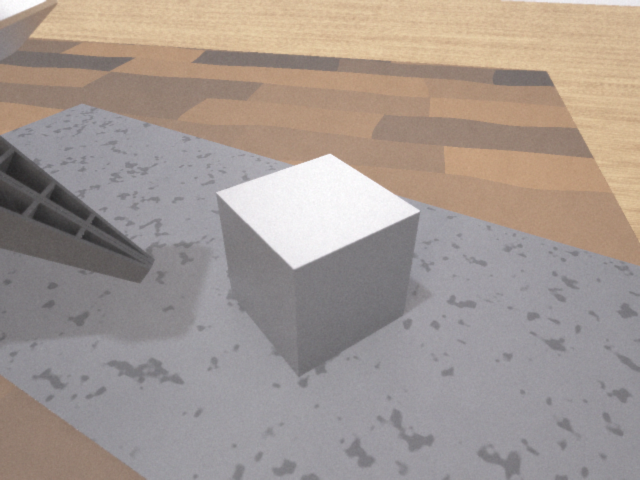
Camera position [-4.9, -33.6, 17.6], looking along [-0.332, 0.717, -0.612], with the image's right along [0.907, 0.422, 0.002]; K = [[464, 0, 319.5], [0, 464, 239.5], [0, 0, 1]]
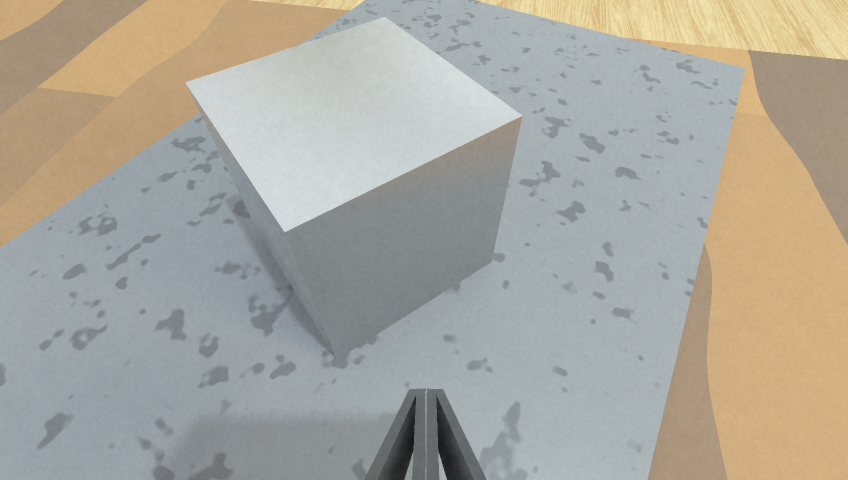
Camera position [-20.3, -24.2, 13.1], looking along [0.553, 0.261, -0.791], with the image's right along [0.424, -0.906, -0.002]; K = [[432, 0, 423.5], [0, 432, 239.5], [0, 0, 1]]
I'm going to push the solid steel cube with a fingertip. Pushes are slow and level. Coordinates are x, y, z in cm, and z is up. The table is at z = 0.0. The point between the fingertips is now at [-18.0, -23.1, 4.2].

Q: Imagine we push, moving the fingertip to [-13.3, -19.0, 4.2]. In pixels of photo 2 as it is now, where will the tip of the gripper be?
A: [366, 193]

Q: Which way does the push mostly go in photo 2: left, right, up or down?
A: up

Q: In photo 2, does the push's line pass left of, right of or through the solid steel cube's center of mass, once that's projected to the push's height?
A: Through it

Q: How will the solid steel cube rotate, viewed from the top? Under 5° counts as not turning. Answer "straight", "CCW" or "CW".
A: straight

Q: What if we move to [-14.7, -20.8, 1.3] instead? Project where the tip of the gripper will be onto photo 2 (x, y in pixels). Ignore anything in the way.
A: [404, 306]

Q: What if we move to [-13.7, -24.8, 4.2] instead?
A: [563, 276]
